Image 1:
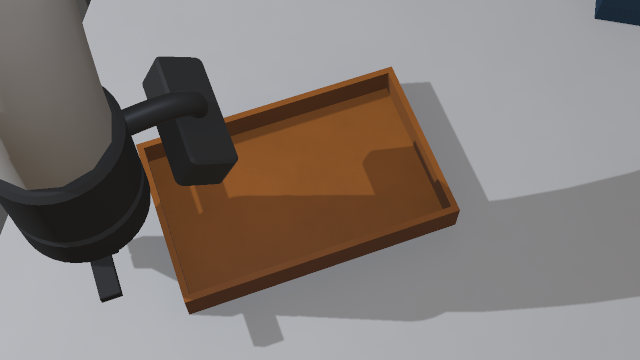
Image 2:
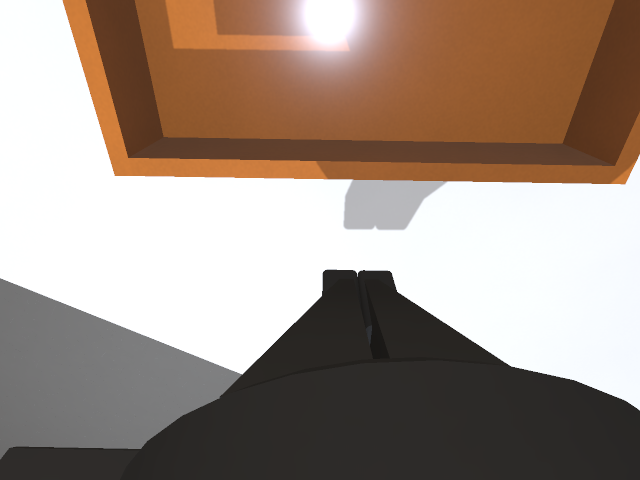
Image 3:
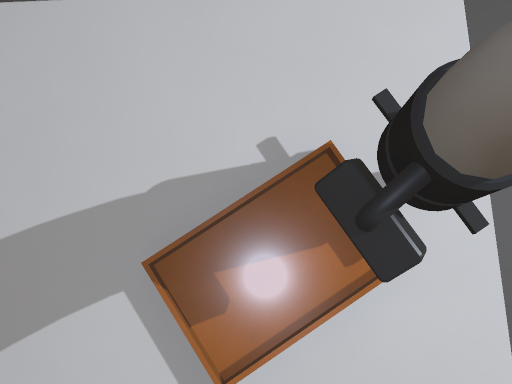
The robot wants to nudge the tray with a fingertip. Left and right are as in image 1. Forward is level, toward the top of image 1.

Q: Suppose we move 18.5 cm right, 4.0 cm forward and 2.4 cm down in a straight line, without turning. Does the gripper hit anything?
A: Yes.
